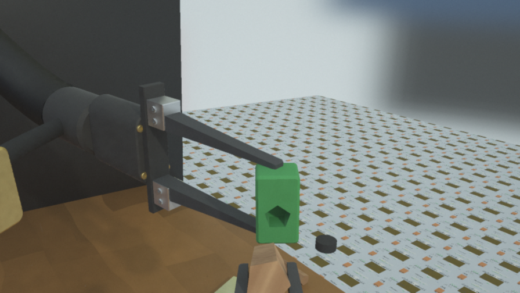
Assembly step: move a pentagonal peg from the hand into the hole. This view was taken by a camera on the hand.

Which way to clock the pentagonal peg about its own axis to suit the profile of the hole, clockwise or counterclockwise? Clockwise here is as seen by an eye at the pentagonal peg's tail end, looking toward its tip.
Counterclockwise

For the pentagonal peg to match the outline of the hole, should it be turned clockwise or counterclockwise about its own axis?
Counterclockwise

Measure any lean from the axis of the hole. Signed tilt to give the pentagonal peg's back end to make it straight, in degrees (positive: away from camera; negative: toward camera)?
+26°

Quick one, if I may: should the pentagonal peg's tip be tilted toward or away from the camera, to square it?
Toward

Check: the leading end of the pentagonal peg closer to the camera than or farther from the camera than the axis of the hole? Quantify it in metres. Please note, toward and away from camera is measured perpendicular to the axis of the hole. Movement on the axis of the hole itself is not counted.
0.0088 m closer

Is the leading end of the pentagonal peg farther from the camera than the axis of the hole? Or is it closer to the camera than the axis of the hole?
Closer

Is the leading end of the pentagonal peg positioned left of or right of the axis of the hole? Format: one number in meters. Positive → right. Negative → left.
-0.0060

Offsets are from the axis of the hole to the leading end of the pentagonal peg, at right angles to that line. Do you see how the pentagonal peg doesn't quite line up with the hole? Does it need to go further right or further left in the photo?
It needs to go further right.

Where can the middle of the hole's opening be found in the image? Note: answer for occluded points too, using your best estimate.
(277, 217)

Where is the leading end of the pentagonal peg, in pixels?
(266, 258)

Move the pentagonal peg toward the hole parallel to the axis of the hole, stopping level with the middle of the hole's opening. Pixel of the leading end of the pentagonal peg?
(265, 202)

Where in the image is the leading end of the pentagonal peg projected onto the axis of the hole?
(282, 275)
